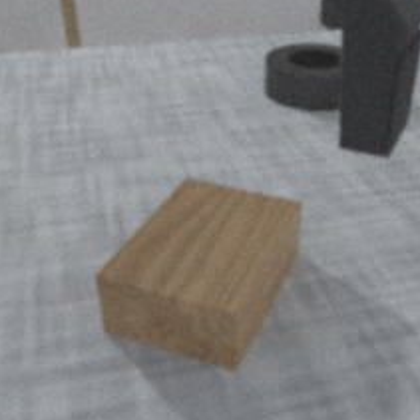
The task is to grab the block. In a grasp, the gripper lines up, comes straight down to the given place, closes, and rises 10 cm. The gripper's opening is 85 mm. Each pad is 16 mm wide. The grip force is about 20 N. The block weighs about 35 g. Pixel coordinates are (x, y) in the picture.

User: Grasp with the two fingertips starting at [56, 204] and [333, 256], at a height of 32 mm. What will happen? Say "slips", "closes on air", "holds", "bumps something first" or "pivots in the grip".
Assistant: closes on air
